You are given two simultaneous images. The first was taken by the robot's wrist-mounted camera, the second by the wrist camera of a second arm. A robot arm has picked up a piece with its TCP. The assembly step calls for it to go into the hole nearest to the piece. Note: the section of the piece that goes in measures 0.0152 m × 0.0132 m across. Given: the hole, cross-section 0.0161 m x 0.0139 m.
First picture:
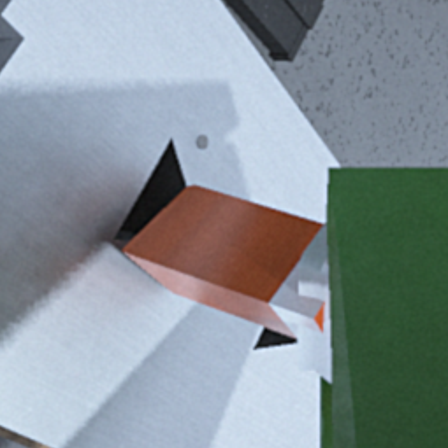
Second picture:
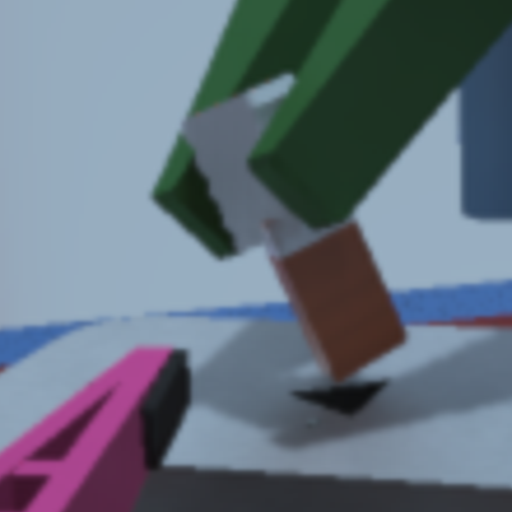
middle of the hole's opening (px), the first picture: [165, 207]
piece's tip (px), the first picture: [160, 242]
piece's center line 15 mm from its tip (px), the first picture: [265, 277]
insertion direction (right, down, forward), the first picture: [-0.79, -0.12, 0.61]
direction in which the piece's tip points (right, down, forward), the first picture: [-0.90, -0.29, 0.32]
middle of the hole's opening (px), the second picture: [343, 396]
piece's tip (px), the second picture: [356, 366]
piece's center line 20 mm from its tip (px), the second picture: [300, 241]
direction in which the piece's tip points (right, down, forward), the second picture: [0.39, 0.89, 0.22]
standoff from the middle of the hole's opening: 2.8 mm
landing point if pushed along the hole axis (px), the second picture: [358, 384]
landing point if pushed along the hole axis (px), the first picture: [146, 239]
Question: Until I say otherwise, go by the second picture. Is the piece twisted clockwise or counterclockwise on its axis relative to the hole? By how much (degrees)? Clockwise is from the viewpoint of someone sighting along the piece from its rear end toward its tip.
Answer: 25 degrees clockwise
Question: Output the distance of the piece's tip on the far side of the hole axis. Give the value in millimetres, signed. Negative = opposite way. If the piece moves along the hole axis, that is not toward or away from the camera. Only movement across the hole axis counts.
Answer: 4.7
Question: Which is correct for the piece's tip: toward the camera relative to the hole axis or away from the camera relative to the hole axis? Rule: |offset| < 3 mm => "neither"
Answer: away
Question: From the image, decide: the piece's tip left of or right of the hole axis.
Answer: right
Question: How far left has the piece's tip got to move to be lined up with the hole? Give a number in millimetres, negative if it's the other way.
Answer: 2.3
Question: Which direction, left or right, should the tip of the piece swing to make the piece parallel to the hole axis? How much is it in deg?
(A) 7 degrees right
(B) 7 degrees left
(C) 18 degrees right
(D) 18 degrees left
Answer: D
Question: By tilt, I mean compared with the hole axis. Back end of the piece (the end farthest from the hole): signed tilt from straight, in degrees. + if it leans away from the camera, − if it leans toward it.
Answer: 9°
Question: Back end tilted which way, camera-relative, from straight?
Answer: Away from the camera.
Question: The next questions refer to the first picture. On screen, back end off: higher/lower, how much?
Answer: Lower, 9°
